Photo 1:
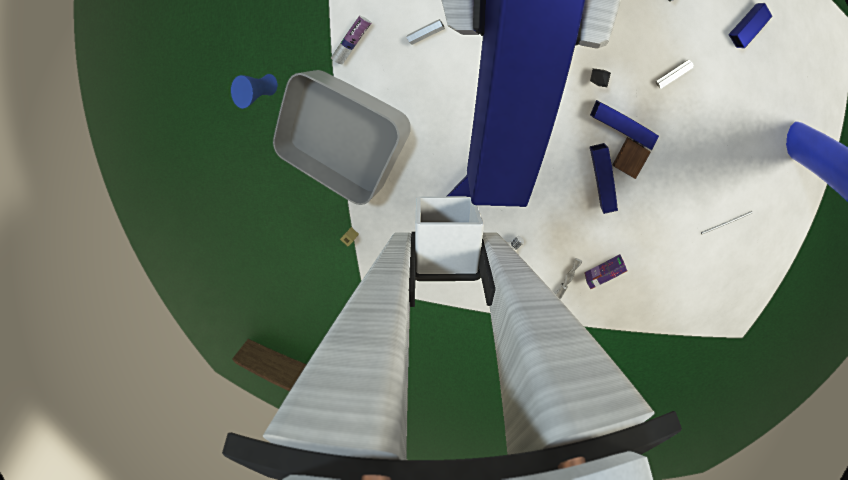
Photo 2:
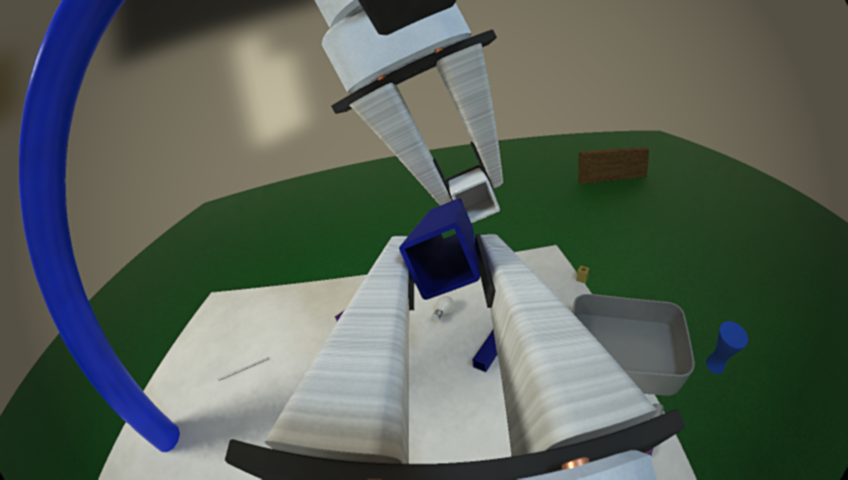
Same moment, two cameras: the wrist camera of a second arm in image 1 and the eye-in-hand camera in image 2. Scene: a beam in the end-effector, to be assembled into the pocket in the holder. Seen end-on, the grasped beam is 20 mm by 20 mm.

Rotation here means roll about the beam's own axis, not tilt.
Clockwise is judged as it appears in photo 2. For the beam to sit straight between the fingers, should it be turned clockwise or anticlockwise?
Clockwise
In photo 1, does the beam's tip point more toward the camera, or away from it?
Away
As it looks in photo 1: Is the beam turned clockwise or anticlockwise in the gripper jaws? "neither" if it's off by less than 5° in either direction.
Anticlockwise
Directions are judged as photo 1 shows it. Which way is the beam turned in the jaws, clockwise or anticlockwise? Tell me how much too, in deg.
23° anticlockwise
